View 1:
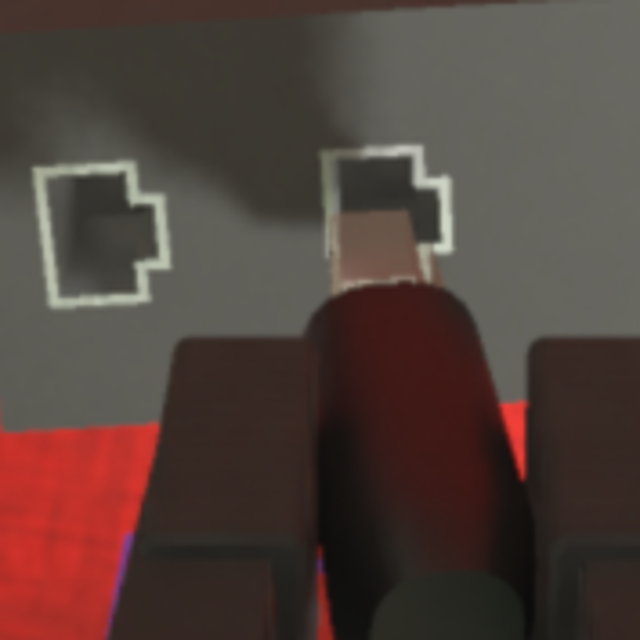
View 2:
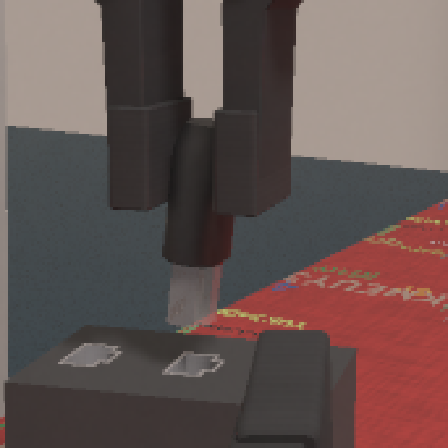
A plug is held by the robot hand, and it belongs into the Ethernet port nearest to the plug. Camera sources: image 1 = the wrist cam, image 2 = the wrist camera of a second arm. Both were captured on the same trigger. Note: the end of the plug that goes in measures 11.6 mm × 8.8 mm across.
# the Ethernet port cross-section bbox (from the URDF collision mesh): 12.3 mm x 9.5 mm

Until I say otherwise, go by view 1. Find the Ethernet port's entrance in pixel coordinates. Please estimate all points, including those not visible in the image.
(376, 218)

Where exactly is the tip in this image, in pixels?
(367, 271)

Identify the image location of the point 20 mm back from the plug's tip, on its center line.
(396, 405)

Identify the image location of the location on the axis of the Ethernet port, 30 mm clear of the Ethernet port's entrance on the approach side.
(382, 410)

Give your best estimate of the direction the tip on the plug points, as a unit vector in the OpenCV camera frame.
[-0.12, -0.32, 0.94]

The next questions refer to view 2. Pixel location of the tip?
(189, 319)

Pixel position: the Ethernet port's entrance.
(191, 364)

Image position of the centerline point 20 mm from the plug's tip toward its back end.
(198, 236)

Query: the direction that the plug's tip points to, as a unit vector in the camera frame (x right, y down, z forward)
[-0.12, 0.99, 0.12]

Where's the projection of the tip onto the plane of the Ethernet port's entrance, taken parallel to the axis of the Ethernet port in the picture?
(189, 362)

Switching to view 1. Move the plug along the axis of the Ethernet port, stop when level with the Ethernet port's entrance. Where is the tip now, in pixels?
(366, 212)

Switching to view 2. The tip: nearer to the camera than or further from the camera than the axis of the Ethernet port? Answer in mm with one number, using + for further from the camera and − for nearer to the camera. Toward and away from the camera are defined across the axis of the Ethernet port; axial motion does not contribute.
0.9

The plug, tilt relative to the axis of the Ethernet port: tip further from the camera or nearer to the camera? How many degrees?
2.1° further

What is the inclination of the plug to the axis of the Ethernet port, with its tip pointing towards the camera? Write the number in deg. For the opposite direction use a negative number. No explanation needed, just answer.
-2.1

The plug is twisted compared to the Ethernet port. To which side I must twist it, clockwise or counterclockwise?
Counterclockwise

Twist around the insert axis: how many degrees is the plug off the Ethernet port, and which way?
3.1°, clockwise

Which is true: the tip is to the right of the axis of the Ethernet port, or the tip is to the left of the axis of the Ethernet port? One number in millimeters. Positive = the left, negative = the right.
0.5

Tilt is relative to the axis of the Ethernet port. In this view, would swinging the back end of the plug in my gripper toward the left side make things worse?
No

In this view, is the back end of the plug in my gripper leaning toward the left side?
No
